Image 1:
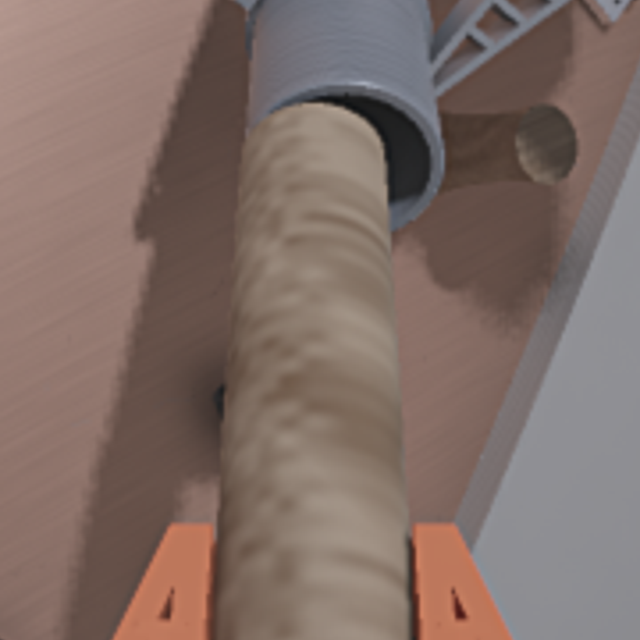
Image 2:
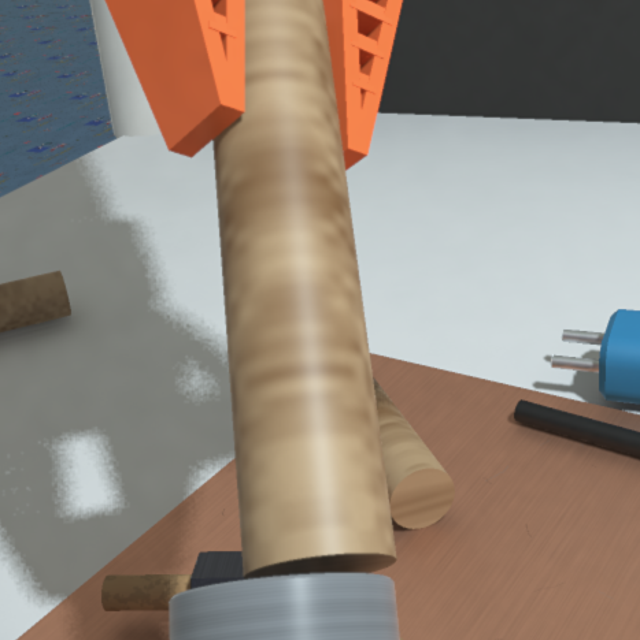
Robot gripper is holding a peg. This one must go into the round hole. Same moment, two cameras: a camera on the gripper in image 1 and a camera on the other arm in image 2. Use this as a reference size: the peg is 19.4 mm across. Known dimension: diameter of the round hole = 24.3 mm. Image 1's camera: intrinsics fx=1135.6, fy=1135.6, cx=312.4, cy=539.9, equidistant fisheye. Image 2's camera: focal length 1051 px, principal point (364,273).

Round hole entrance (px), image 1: (344,167)
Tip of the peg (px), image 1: (312,161)
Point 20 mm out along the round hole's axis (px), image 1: (347,257)
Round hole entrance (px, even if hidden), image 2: (282,589)
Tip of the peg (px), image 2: (320,569)
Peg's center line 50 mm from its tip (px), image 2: (285,222)
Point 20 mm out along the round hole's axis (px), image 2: (273,433)
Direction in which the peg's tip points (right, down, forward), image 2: [0.12, 0.90, -0.42]
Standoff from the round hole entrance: 0.2 cm
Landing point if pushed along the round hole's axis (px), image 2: (321,586)
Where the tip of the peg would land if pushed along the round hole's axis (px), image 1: (312,152)

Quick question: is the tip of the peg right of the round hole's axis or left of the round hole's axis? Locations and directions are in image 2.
Right

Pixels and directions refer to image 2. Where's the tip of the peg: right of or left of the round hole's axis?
Right

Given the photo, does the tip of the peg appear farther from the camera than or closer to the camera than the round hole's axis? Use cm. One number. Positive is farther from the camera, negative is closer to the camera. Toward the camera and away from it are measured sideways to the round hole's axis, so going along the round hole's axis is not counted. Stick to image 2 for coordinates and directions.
0.1

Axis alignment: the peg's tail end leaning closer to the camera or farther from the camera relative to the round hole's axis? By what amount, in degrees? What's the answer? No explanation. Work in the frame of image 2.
Farther, 2.2°

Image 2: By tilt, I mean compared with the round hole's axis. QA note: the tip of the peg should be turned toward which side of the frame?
Left

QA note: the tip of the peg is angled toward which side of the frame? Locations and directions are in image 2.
Right

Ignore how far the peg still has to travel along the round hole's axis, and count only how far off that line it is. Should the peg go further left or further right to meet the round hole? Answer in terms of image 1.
right

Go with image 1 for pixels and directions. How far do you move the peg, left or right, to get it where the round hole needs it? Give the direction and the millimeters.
4 mm right
